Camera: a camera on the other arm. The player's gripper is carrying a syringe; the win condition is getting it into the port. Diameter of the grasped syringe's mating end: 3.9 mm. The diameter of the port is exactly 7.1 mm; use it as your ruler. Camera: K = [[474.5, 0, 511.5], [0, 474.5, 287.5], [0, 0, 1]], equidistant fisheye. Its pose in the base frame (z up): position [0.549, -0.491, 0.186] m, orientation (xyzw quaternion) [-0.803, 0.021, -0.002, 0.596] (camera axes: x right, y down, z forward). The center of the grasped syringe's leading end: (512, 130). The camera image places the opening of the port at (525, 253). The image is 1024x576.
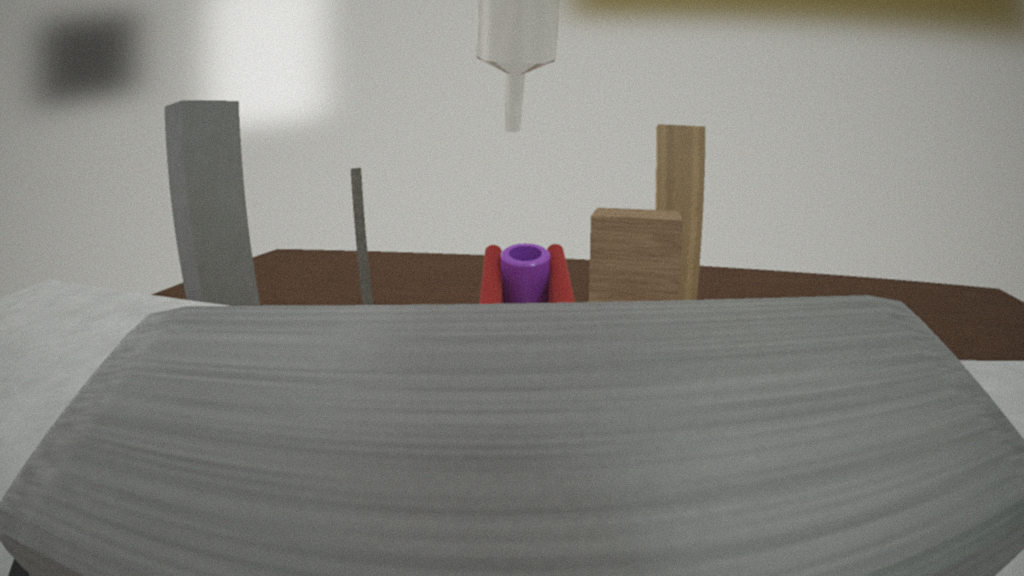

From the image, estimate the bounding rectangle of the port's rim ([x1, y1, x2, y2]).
[508, 245, 541, 260]
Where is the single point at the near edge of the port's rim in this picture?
(525, 261)
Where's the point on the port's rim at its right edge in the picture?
(541, 253)
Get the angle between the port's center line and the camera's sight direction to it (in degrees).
63
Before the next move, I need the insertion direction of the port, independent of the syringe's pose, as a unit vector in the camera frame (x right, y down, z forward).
[0.02, 0.85, 0.52]
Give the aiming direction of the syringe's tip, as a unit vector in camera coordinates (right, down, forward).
[-0.04, 0.82, 0.57]
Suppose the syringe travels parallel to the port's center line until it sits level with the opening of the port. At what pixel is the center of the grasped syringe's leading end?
(514, 241)
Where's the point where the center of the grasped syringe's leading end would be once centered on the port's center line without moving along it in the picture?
(524, 136)
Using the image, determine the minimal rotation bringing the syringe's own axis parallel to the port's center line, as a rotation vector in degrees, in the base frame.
[-4, -3, -1]
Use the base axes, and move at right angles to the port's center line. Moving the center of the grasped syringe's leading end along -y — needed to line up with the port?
Yes
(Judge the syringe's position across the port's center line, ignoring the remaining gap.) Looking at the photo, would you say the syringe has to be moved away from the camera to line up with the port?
No
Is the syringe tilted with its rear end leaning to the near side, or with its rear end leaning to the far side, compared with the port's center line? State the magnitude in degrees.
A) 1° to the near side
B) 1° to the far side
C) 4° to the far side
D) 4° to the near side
D
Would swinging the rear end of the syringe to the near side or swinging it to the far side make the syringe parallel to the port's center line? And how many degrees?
4° to the far side
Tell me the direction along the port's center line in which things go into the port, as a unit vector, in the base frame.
[0.01, 0.25, -0.97]
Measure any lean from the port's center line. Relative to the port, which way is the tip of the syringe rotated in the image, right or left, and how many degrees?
Left, 3 degrees
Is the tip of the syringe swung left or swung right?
It's swung left.
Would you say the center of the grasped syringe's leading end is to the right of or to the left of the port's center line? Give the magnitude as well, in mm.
2.4 mm left
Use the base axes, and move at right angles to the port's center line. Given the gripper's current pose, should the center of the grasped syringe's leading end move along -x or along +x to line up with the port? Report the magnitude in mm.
2.1 mm +x
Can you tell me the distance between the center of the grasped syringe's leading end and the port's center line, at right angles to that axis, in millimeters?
6.1
